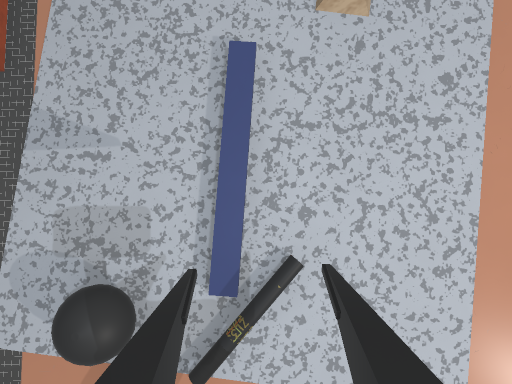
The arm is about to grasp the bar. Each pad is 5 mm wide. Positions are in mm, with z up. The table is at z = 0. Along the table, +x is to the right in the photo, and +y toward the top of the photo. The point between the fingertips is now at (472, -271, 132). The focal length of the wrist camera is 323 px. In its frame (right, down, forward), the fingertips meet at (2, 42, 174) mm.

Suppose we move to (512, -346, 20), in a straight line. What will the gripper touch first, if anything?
Nothing

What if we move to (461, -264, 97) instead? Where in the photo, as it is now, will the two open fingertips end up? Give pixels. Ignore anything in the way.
(190, 252) and (293, 248)

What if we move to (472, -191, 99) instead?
(208, 139) and (309, 136)
